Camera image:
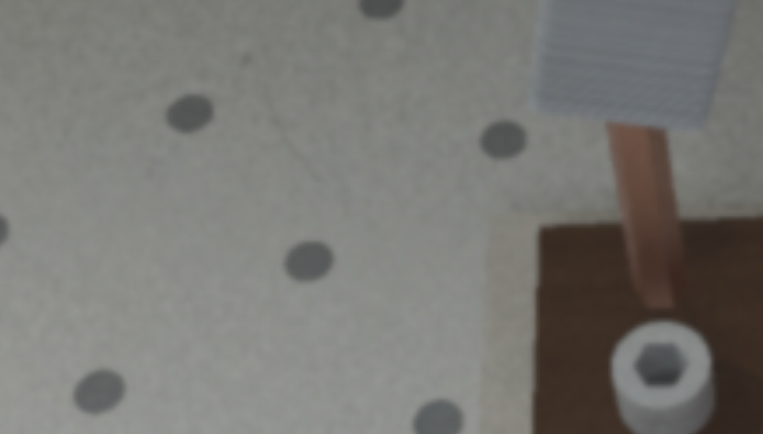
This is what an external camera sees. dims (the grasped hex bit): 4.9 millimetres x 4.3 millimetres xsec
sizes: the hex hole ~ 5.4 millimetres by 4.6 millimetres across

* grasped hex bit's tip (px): [661, 289]
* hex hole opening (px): [661, 364]
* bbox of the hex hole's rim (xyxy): [633, 342, 688, 386]
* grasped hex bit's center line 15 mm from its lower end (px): [647, 199]
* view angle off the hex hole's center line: 30 deg
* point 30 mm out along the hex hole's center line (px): [631, 186]
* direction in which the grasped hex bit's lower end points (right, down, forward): [-0.02, 0.53, 0.85]
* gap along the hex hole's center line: 8 mm
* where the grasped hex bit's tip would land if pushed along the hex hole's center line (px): [667, 331]
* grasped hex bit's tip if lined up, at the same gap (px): [654, 322]
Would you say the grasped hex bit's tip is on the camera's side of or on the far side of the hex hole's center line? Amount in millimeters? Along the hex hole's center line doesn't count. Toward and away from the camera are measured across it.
3 mm to the far side
